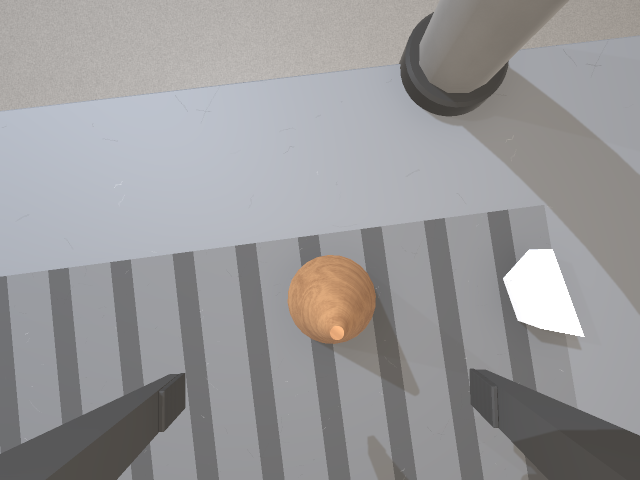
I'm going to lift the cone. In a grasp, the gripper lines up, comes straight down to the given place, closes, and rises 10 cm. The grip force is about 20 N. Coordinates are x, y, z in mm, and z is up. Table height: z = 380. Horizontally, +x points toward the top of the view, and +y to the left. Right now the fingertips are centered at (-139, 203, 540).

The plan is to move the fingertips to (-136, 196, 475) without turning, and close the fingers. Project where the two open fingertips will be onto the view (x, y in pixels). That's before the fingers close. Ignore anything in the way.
(246, 335) and (429, 332)

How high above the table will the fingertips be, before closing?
95 mm

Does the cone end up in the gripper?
Yes
